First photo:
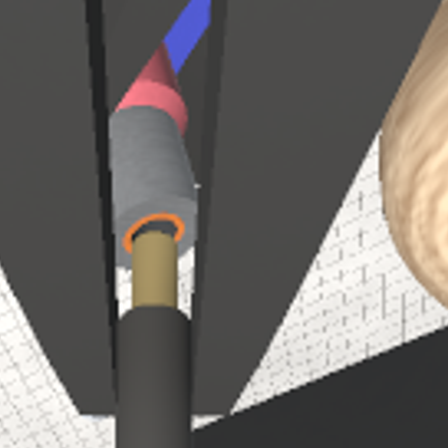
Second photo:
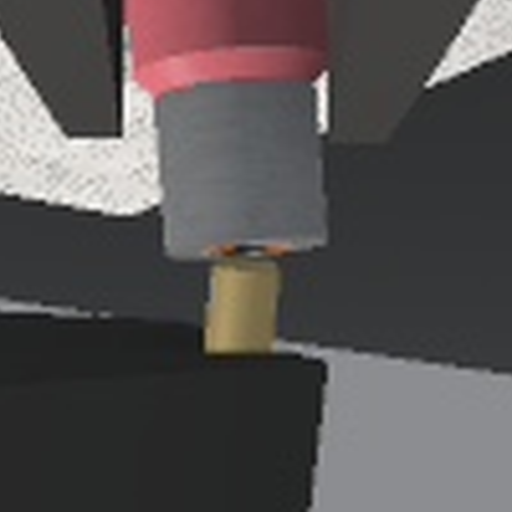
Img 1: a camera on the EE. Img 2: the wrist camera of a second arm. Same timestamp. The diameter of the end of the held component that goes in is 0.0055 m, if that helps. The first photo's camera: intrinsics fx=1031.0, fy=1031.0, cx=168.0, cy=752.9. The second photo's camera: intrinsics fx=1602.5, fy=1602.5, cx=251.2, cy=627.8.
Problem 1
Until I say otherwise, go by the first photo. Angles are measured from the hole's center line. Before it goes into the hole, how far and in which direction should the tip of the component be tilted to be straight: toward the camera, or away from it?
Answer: 3° toward the camera
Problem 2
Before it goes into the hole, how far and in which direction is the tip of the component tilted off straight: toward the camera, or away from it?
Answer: 3° away from the camera
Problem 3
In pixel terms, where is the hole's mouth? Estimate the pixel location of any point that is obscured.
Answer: (154, 235)
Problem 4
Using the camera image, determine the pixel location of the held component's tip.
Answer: (154, 240)
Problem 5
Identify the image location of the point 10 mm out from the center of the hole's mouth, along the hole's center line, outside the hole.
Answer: (176, 309)
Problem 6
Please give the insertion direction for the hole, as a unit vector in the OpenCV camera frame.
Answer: [-0.27, -0.95, 0.14]
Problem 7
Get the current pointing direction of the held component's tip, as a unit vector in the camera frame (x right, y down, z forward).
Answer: [0.00, -0.99, 0.15]
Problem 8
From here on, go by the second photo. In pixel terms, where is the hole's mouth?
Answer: (246, 248)
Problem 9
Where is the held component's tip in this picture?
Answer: (247, 257)
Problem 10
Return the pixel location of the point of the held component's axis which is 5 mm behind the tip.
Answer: (240, 319)
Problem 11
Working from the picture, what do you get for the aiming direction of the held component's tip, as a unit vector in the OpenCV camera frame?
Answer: [0.11, -0.94, -0.33]
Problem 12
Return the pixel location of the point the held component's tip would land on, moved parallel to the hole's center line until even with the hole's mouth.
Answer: (246, 248)
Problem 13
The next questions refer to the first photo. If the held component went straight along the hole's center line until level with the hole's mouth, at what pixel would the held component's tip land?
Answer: (153, 235)
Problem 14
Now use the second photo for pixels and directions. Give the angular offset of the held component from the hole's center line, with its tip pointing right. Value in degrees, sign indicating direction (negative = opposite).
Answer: 11
